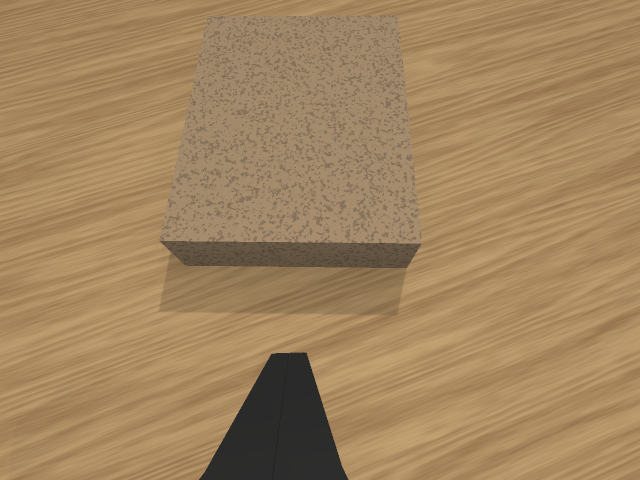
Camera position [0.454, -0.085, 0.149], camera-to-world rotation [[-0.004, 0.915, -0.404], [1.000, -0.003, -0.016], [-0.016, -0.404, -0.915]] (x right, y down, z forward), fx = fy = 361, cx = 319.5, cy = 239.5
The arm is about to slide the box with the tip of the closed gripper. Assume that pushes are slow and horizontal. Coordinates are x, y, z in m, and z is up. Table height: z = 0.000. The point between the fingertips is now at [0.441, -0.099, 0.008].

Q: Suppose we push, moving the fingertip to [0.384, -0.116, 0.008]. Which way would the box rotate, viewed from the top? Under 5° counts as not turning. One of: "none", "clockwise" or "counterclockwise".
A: clockwise

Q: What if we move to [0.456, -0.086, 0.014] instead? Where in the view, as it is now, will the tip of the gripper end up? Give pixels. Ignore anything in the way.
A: [324, 403]
